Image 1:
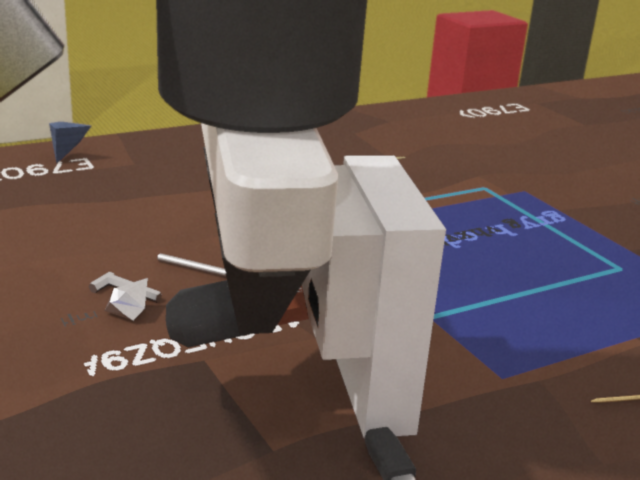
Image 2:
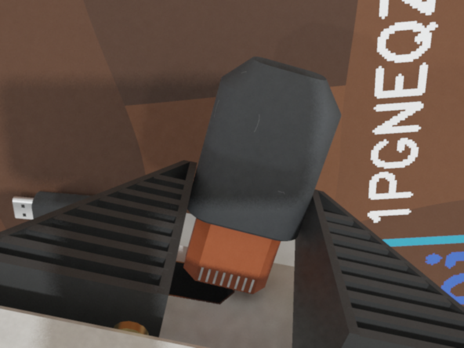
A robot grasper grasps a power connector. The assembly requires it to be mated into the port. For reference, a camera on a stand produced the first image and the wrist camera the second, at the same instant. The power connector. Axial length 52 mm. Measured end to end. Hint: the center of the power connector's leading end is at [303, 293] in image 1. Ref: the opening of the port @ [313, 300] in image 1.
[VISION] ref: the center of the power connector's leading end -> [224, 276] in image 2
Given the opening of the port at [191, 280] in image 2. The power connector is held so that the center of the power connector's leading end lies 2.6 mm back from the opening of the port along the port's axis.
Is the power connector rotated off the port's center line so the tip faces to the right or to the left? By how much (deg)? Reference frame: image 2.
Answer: Left, 1 degree
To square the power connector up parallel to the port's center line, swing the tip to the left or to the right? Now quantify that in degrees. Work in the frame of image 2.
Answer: Right, 1 degree
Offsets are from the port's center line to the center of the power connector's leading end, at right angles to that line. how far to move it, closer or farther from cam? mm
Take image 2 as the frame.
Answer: closer, 2.0 mm
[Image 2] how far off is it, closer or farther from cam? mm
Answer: farther, 2.0 mm
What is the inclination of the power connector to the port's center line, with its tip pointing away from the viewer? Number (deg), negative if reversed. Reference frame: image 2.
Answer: -13
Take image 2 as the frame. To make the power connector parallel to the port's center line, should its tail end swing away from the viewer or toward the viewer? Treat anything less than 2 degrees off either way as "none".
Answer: Toward
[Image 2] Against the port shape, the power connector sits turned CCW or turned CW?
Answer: CW
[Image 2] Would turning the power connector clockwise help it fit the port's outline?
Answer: No.
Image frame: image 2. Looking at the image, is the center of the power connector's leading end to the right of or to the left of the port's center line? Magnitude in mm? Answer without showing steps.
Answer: Right, 7.4 mm
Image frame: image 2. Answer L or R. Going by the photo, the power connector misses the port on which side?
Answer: R
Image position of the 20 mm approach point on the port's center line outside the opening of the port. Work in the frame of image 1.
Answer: [260, 303]
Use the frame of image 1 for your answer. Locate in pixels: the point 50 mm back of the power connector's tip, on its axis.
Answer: [172, 320]
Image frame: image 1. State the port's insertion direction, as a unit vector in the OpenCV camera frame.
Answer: [0.98, -0.03, 0.18]
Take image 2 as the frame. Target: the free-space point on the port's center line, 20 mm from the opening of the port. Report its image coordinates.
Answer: [207, 218]
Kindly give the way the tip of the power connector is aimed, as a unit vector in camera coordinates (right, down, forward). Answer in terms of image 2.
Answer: [-0.27, 0.90, 0.35]
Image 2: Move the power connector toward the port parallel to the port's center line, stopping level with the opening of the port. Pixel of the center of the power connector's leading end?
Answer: [221, 283]
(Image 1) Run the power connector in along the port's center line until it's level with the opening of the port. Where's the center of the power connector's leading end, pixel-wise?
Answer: [310, 292]
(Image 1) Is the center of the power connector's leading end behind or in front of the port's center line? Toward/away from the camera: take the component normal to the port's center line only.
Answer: Behind
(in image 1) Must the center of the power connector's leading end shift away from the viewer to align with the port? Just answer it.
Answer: No
